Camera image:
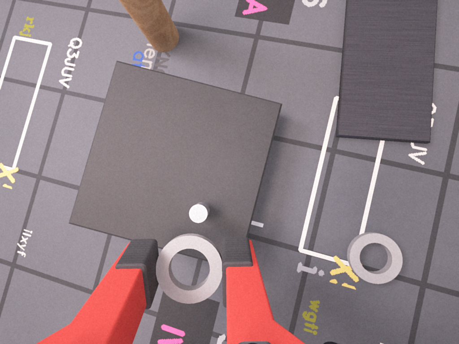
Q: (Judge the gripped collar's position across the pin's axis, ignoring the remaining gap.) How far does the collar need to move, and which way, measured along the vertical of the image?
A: 17.6 mm toward the top

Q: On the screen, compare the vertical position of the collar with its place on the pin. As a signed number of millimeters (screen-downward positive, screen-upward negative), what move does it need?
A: -17.6 mm

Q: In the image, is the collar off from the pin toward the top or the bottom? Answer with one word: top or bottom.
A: bottom

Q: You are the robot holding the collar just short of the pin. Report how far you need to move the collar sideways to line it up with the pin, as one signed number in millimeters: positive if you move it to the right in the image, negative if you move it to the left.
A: +1.7 mm

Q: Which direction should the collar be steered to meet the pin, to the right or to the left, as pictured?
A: It should be steered to the right.
